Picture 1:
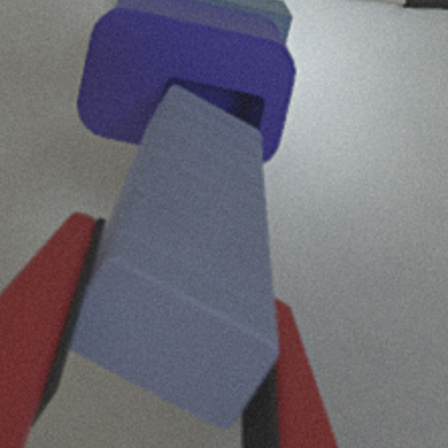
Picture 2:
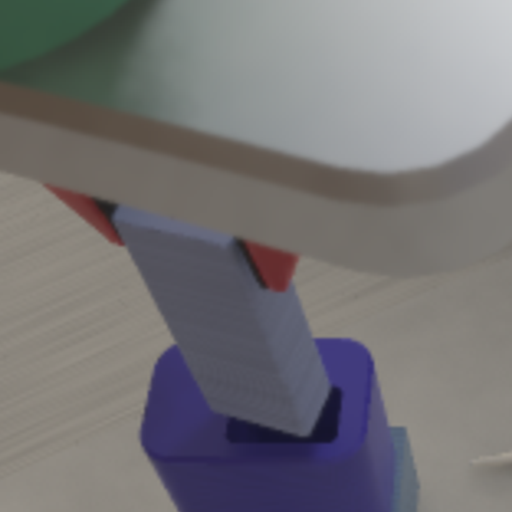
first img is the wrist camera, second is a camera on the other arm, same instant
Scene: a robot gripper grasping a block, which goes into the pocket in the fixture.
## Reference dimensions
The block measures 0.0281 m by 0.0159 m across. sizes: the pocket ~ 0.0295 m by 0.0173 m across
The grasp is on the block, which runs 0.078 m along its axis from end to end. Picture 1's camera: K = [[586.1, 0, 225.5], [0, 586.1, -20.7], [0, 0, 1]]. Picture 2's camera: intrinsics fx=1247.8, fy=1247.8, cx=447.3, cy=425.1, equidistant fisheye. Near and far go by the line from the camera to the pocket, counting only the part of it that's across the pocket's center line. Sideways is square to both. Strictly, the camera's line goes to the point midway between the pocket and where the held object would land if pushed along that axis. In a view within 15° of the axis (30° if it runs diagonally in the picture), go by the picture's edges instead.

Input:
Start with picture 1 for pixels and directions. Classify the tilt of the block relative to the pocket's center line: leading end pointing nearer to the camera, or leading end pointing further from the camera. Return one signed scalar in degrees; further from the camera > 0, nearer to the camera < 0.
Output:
-3
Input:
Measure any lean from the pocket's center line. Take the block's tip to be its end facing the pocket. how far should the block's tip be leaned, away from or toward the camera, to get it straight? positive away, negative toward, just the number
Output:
+3°
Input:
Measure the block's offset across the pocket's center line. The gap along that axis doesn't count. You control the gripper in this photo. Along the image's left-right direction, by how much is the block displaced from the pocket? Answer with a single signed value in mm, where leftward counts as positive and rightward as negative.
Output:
+1.5 mm
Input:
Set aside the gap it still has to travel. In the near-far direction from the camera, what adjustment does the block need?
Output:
Move it nearer the camera.
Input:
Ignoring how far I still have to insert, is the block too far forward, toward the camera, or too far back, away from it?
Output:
It's too far back.
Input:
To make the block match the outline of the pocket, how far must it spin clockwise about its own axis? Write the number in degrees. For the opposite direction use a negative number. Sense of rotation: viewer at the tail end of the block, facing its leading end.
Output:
-17
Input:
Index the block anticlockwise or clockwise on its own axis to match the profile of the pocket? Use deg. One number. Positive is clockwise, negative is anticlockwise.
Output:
-17
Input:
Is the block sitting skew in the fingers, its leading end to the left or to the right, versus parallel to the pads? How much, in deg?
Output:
7° right
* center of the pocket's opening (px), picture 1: (210, 114)
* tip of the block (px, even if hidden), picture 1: (203, 131)
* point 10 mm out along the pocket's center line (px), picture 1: (209, 126)
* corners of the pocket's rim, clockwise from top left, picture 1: (167, 75), (266, 97), (253, 153), (154, 132)
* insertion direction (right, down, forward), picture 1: [0.00, -0.09, 1.00]
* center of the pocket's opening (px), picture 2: (283, 414)
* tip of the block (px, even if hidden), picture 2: (270, 397)
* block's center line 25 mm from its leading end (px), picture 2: (246, 344)
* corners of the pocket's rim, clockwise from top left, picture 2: (233, 386), (343, 386), (336, 443), (223, 442)
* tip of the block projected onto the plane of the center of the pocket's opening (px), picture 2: (278, 419)
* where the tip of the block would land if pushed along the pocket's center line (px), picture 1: (205, 119)
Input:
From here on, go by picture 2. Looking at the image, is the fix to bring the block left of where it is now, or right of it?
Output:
The fix is to bring it right.
